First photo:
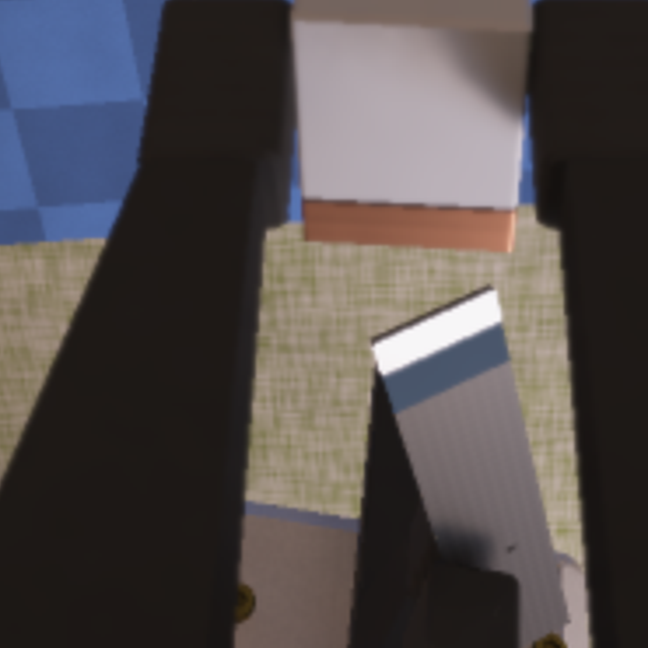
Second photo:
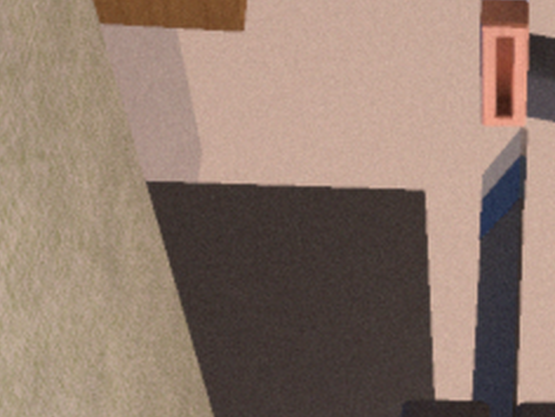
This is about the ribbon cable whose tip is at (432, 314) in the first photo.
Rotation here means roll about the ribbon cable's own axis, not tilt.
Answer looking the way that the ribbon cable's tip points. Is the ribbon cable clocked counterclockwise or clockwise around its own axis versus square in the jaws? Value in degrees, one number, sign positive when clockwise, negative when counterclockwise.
25
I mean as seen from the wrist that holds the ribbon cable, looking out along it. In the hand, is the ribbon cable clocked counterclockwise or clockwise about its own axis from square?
clockwise
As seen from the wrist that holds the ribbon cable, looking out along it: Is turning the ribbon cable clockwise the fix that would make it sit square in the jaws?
no
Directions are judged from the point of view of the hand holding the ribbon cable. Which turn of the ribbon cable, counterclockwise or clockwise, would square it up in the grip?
counterclockwise
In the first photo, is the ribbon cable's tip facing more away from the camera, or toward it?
toward
